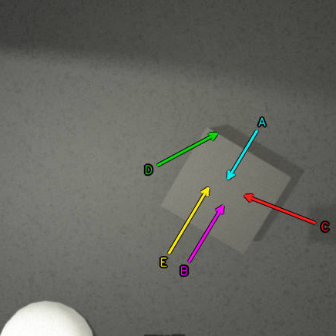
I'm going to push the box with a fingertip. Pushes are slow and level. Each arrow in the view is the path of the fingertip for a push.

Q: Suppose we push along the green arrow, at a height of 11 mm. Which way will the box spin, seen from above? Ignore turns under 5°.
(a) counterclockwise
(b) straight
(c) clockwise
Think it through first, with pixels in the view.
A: The push goes from [158, 165] to [216, 133].
In the view, it goes mostly right.
The center of mass is at [223, 188].
The push's line passes above the center of mass.
Pushing right, above the center of mass, turns it clockwise.
Answer: c
